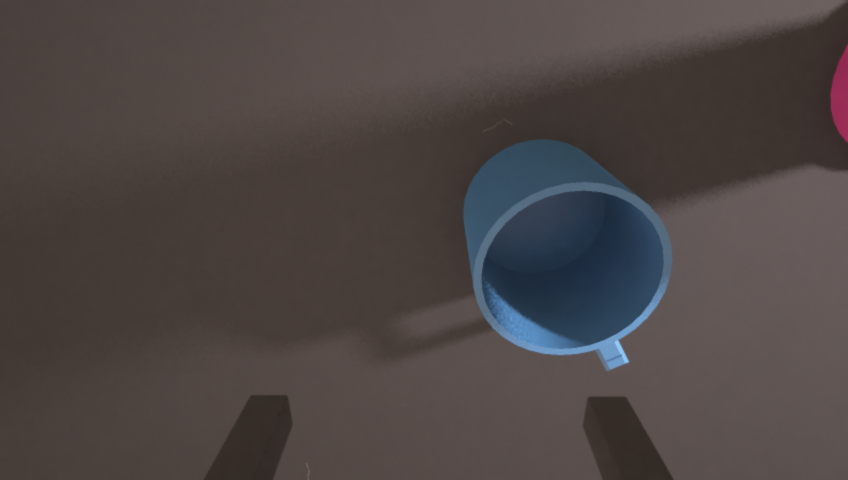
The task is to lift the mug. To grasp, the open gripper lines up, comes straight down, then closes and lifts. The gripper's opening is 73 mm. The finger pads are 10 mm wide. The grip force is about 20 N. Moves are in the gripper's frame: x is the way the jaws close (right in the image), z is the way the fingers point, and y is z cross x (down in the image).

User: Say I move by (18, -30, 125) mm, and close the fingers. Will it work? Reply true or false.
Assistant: false

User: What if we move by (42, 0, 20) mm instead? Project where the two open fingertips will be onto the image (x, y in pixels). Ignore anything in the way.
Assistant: (455, 360) and (714, 360)

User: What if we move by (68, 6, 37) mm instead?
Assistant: (534, 338) and (763, 338)

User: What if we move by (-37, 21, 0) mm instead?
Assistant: (167, 468) and (436, 470)

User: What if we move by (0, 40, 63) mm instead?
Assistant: (347, 369) and (526, 369)
